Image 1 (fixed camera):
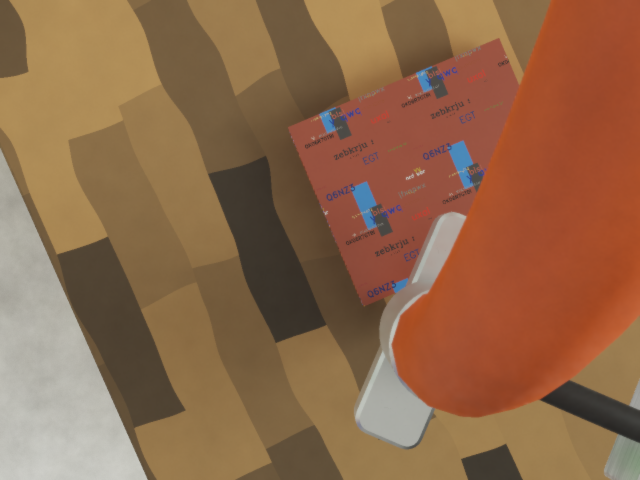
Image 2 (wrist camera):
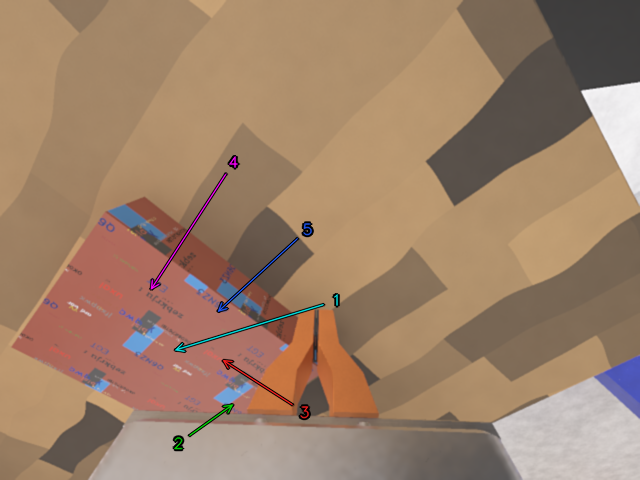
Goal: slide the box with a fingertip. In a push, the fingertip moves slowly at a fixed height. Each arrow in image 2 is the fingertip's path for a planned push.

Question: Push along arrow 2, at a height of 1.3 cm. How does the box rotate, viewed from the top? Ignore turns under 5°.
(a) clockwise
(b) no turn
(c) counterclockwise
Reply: c
